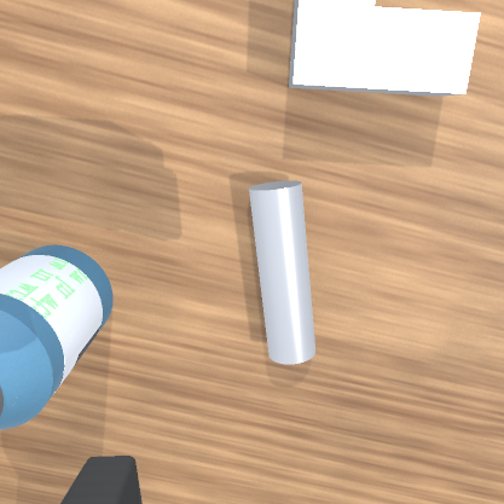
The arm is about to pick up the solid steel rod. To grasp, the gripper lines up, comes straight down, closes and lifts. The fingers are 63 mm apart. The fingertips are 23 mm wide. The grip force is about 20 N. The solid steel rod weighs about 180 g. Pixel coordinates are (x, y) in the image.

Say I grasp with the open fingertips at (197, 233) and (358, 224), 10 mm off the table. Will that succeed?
Yes.
